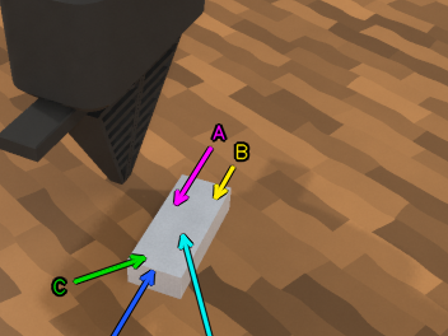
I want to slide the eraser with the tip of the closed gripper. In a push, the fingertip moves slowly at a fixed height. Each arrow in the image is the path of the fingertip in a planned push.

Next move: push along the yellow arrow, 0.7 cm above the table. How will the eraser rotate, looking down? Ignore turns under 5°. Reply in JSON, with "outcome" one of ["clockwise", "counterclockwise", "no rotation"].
{"outcome": "no rotation"}
